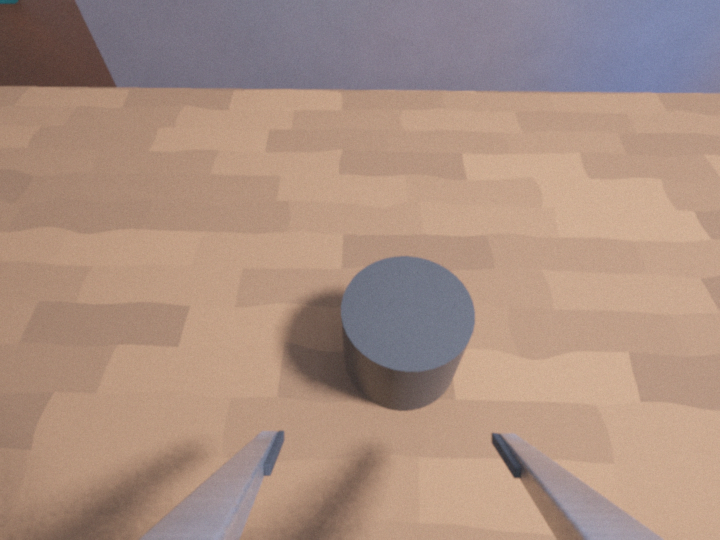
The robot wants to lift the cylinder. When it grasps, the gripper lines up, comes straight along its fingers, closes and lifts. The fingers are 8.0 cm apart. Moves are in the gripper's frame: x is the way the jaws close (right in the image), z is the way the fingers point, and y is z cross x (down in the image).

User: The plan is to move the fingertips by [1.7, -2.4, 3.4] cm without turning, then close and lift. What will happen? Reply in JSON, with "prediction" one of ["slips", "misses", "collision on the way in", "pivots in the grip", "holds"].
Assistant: {"prediction": "misses"}

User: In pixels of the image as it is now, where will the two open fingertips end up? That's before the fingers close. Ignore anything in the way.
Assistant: [333, 352] and [507, 353]

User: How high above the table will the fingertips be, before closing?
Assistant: 5.8 cm
